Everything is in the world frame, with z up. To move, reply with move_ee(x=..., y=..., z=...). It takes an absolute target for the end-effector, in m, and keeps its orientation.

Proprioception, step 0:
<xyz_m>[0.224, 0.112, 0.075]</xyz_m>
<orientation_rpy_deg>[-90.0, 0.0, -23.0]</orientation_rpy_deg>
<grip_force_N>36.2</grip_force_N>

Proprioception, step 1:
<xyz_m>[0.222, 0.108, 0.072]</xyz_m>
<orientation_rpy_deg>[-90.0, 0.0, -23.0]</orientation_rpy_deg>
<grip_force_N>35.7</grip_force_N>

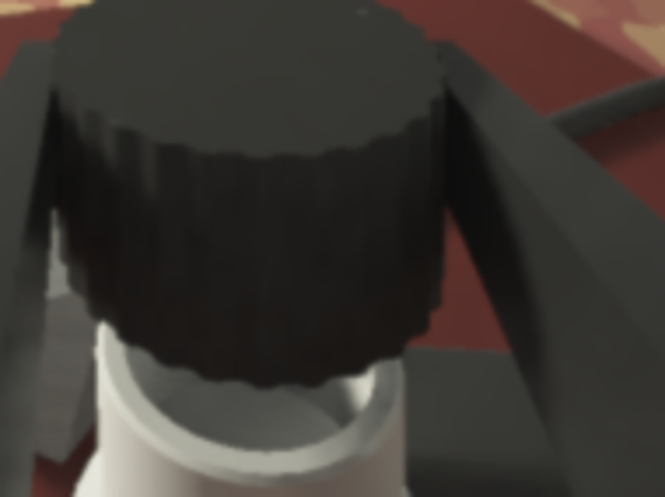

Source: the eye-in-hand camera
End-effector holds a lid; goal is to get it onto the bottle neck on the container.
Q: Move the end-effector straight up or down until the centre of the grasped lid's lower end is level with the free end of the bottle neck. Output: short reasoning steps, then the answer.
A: Now at [0.222, 0.108, 0.072]
Move by [0.000, 0.000, -0.011]
x: 0.222 + 0.000 = 0.222
y: 0.108 + 0.000 = 0.108
z: 0.072 - 0.011 = 0.061
Answer: move_ee(x=0.222, y=0.108, z=0.061)

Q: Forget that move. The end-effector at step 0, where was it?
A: [0.224, 0.112, 0.075]
